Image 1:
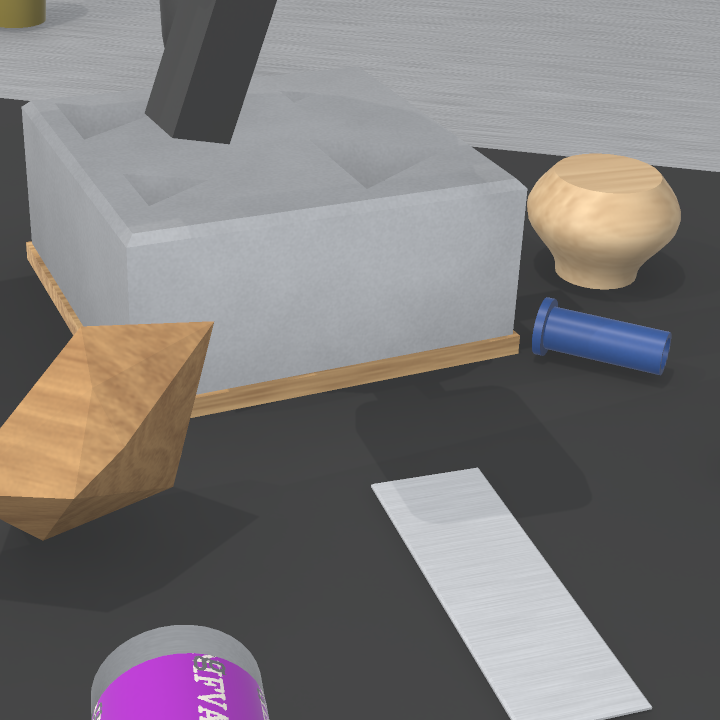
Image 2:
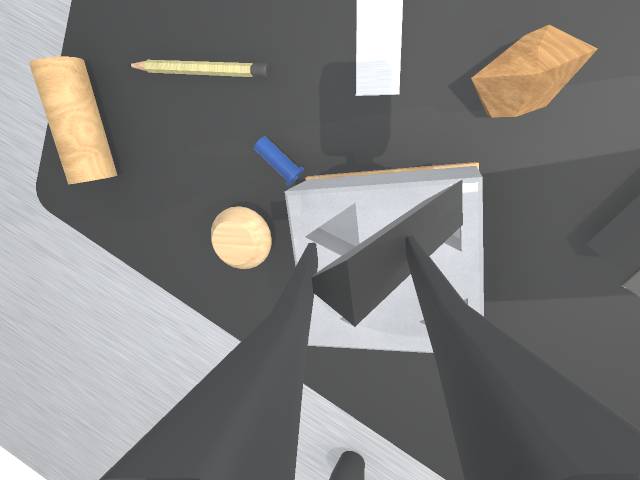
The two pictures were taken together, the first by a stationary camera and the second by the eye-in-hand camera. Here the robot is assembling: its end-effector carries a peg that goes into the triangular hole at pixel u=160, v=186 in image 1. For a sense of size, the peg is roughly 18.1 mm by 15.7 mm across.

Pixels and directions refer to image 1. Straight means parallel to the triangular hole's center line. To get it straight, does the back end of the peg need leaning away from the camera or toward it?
Toward the camera
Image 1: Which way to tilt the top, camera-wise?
Toward the camera.
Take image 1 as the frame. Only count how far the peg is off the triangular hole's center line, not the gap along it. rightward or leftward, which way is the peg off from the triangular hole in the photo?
rightward
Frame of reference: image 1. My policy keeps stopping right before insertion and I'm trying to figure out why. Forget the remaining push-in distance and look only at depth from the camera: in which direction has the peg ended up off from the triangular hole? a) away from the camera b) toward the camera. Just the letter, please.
b
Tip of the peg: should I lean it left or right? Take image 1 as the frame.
Right.
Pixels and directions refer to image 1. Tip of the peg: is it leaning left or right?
Left.
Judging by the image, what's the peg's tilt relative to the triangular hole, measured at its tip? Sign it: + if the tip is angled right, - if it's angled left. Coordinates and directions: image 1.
-19°
